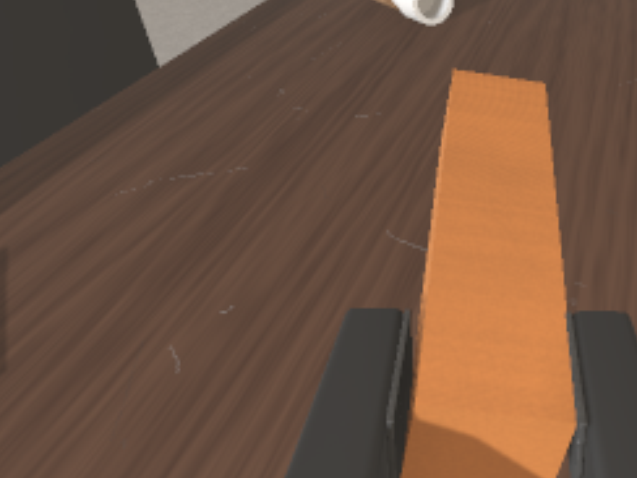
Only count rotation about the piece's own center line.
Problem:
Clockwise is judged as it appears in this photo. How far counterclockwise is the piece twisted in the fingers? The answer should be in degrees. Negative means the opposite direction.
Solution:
-9
